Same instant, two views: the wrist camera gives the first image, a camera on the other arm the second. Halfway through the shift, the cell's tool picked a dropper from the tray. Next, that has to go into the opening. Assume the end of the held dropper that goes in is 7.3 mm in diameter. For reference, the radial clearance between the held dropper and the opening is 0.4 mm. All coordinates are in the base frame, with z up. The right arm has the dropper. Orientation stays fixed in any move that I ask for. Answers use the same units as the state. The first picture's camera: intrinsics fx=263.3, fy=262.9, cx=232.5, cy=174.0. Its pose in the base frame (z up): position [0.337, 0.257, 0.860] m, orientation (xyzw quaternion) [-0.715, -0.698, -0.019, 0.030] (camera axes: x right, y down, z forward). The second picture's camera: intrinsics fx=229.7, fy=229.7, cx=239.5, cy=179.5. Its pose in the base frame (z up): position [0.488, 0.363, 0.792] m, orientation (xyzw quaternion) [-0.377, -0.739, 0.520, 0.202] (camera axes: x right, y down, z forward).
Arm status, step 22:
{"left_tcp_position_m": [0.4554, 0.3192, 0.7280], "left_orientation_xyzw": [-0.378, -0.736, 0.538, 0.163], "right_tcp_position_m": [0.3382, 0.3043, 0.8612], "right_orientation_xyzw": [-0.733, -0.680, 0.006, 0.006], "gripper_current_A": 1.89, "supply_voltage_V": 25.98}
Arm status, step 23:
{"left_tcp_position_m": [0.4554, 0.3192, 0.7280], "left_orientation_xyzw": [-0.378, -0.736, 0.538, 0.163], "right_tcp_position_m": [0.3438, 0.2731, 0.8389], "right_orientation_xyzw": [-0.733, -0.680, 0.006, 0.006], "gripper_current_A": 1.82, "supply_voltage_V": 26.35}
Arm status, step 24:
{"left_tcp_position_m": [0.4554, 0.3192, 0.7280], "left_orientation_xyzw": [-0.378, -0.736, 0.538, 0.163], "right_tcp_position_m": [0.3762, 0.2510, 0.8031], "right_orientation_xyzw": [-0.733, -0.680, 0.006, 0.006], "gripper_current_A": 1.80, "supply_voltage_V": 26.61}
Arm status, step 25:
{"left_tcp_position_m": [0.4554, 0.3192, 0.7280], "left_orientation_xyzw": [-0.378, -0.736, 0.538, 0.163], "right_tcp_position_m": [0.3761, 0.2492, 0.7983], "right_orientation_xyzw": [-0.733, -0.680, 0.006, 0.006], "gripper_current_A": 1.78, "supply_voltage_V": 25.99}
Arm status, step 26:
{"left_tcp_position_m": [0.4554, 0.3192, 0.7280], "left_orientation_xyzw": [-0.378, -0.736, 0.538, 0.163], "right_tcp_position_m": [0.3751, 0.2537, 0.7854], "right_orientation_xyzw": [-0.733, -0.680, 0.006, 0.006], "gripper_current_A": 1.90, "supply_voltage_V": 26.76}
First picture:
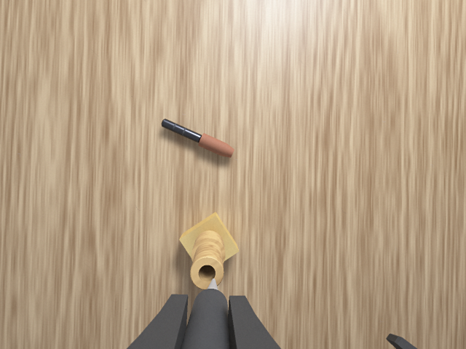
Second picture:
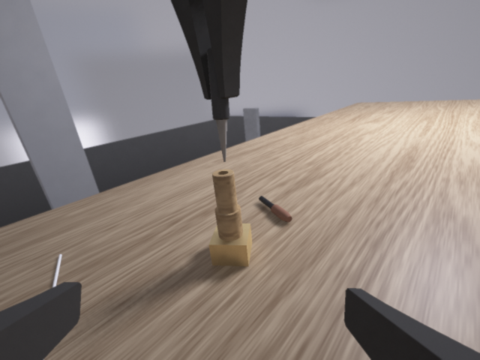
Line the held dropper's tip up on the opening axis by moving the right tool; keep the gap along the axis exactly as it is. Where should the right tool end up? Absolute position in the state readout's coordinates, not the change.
[0.3751, 0.2505, 0.7854]
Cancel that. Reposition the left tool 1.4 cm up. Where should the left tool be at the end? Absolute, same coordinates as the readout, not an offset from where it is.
[0.4554, 0.3192, 0.7420]
